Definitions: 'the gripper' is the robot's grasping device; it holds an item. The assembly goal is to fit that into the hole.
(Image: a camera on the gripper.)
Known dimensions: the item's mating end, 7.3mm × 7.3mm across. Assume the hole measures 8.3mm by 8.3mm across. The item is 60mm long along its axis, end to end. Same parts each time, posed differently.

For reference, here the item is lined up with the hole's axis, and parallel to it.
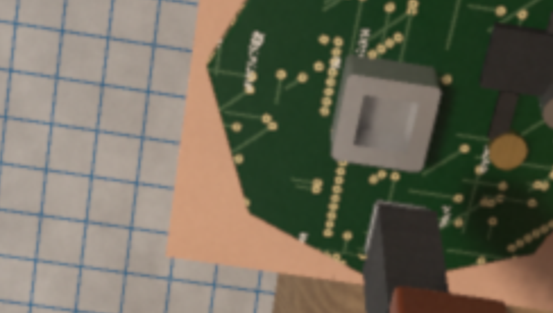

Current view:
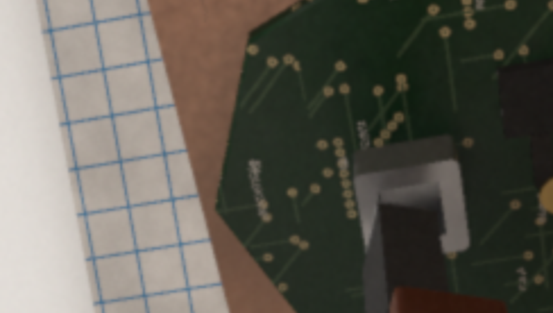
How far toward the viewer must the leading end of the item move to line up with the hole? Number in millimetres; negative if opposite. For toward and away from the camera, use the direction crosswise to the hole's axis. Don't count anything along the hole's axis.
0
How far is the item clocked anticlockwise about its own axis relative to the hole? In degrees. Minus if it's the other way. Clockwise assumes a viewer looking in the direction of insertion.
-20
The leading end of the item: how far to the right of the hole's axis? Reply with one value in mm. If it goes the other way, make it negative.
-2
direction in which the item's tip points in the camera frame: [-0.01, -0.62, 0.78]
